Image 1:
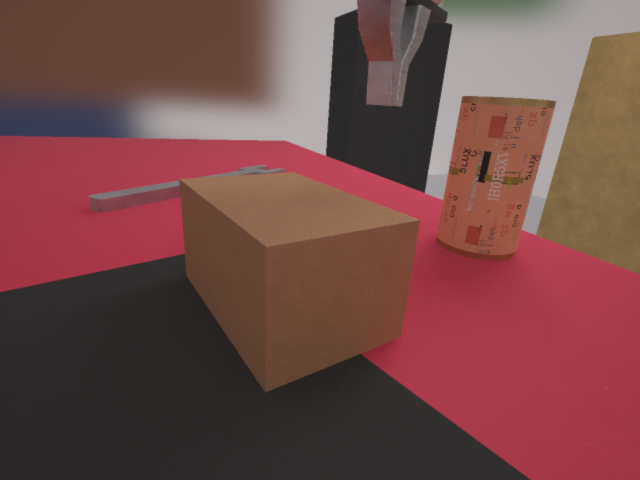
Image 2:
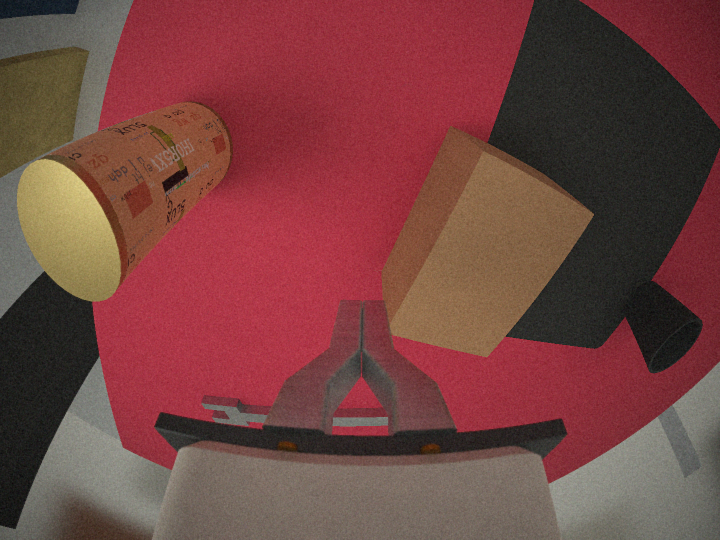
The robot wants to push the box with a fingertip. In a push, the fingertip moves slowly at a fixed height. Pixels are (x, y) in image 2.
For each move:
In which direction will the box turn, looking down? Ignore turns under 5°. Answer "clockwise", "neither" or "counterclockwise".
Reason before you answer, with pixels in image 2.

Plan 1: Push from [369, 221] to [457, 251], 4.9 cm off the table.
Center of mass: [474, 247]
Looking along the push, its line passes 0.1 cm left of the center of mass.
That leaves almost no lever to turn it.
Answer: neither
